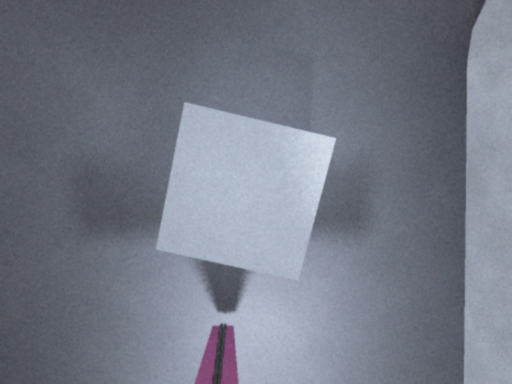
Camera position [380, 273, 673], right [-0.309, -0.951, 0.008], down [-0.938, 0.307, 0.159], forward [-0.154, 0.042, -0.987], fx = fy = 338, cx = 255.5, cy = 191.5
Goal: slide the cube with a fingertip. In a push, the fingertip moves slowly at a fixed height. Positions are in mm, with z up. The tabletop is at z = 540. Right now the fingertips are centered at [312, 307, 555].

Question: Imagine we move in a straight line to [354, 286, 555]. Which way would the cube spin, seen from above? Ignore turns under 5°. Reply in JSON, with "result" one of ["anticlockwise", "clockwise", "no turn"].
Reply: {"result": "no turn"}

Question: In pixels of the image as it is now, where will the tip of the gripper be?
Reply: [239, 219]

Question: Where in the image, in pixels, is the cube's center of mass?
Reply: [245, 184]

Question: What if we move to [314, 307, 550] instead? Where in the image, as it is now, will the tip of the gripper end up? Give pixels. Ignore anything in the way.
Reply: [223, 324]

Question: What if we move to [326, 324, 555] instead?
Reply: [167, 318]

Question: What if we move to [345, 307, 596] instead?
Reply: [165, 315]

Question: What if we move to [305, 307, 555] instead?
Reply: [228, 352]
